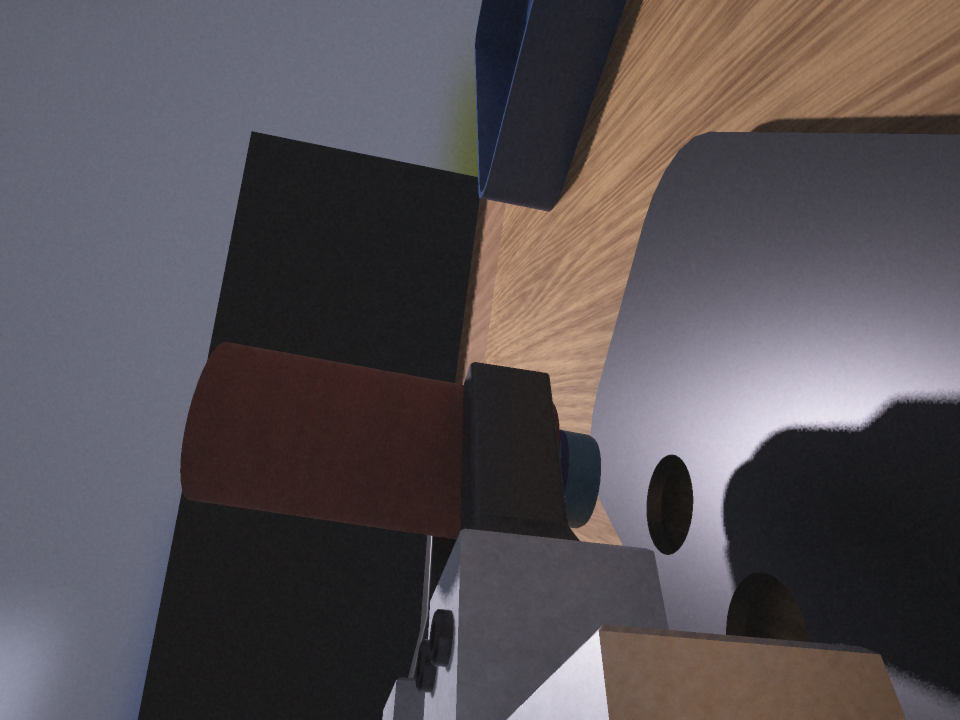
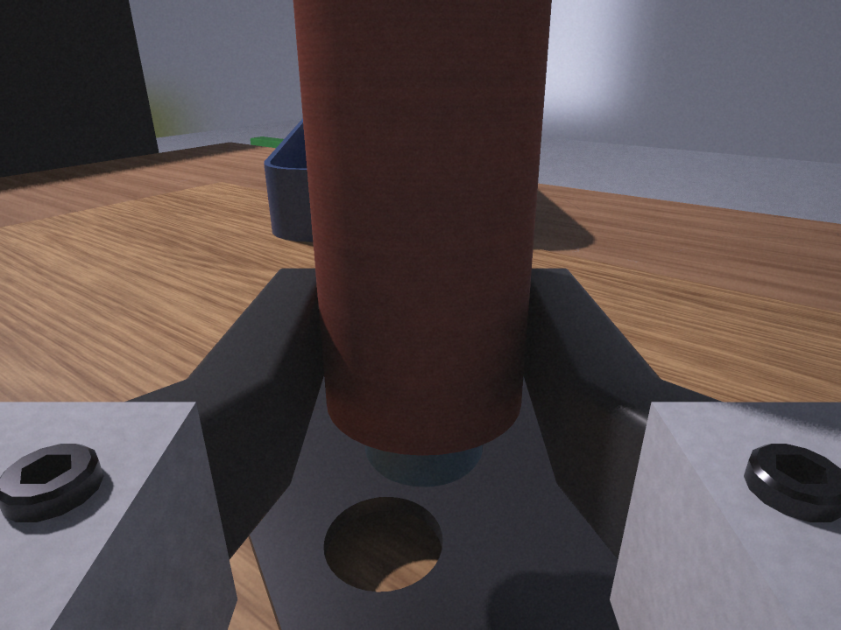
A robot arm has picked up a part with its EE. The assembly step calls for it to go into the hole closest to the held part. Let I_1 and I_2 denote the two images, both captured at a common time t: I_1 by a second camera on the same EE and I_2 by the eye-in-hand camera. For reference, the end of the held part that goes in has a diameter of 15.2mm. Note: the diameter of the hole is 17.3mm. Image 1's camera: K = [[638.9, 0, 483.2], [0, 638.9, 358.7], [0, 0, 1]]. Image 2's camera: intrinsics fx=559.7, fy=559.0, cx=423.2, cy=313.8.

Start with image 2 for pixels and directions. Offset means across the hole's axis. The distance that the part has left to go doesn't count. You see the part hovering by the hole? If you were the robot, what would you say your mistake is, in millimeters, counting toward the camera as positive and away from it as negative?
+1.7 mm

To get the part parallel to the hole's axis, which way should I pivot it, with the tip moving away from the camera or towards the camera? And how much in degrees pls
away, 3 deg

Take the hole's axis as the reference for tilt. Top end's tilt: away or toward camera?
away
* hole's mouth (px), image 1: (668, 503)
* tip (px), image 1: (585, 481)
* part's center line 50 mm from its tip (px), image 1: (273, 430)
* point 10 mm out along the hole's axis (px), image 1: (614, 497)
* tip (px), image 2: (424, 449)
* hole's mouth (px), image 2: (383, 539)
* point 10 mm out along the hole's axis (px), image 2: (381, 487)
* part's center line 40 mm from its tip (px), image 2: (422, 127)
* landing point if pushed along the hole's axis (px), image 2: (424, 547)
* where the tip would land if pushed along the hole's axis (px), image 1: (685, 493)

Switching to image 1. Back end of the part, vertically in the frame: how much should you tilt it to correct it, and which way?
2°, down

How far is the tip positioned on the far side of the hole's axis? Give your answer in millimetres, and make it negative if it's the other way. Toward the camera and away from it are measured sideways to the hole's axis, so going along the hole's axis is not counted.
-5.7
